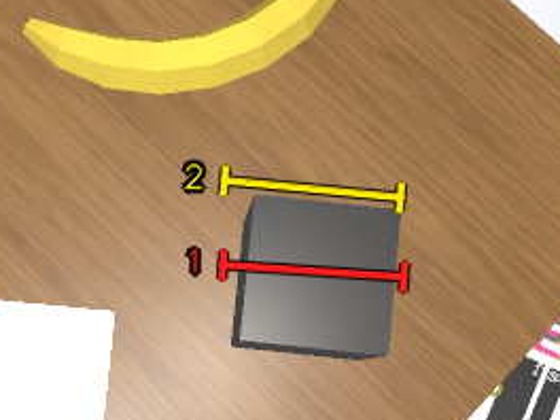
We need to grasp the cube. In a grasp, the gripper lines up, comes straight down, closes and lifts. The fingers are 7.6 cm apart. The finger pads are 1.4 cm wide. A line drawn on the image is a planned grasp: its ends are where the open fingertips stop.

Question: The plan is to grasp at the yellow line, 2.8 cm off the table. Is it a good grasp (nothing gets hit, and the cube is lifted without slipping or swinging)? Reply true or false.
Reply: true
